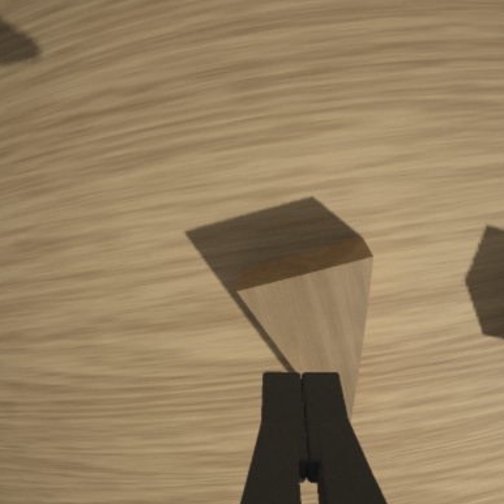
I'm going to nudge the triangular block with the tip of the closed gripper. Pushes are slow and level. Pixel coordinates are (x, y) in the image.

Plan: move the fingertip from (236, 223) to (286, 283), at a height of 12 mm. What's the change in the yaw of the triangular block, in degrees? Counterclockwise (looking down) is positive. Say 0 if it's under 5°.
0
